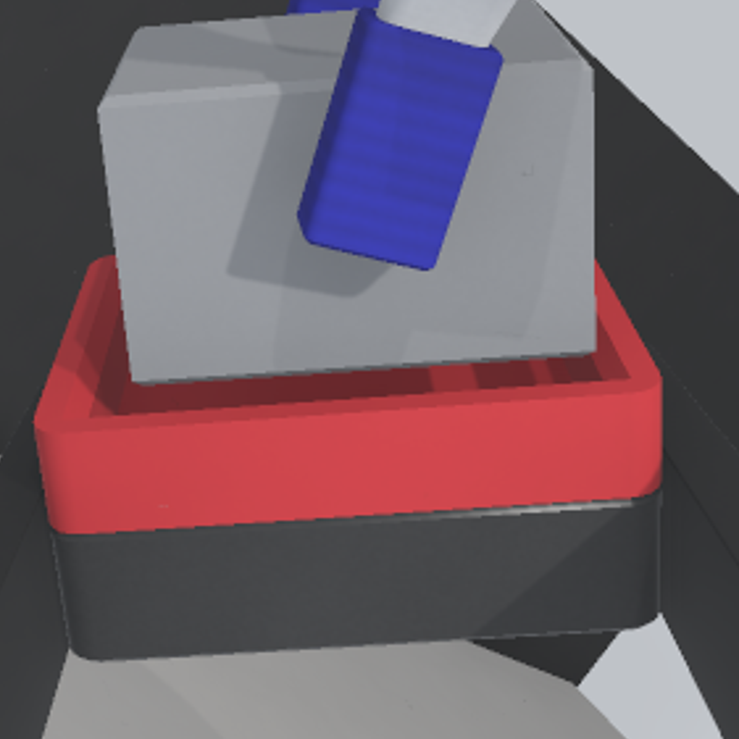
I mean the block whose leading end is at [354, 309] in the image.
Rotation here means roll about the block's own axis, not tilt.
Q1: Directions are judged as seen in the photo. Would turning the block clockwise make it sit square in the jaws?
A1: no
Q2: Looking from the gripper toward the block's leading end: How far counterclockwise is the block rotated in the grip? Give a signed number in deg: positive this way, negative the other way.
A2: -6
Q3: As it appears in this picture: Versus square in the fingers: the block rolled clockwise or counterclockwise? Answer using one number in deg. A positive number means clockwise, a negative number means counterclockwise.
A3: +6
